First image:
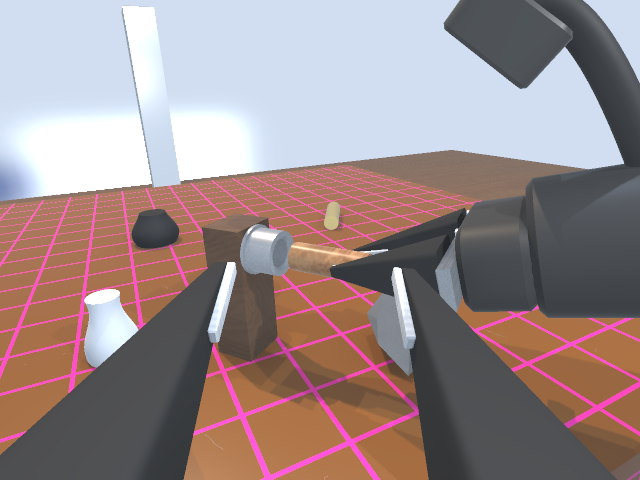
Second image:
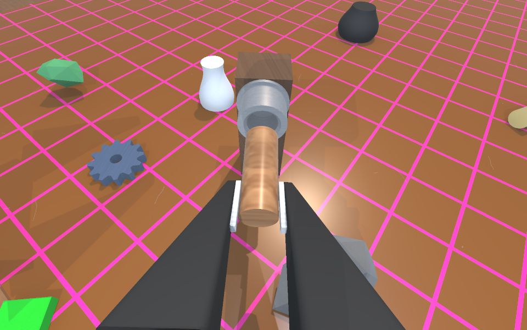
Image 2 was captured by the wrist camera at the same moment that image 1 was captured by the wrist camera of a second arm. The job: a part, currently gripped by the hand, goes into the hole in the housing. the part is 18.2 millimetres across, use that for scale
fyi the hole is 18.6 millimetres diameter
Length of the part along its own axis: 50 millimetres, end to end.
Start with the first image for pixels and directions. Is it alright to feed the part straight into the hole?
Yes. It's lined up and straight, so guide it straight in.
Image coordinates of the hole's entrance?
(282, 253)
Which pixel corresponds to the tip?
(295, 255)
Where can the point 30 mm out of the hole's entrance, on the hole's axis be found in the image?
(323, 260)
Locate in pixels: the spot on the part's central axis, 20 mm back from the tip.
(323, 260)
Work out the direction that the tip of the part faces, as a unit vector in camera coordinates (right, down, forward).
[-0.88, -0.13, 0.45]
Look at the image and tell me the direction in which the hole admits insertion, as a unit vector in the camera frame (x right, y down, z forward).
[-0.89, -0.13, 0.44]
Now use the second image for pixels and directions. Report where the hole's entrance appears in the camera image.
(262, 125)
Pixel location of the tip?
(261, 137)
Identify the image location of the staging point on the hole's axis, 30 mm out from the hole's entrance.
(260, 165)
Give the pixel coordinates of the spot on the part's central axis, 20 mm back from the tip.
(260, 165)
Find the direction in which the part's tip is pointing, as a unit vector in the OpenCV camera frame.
[0.03, -0.79, 0.61]
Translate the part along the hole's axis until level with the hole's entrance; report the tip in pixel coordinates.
(262, 125)
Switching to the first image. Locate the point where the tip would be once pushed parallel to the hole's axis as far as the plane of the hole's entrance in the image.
(282, 253)
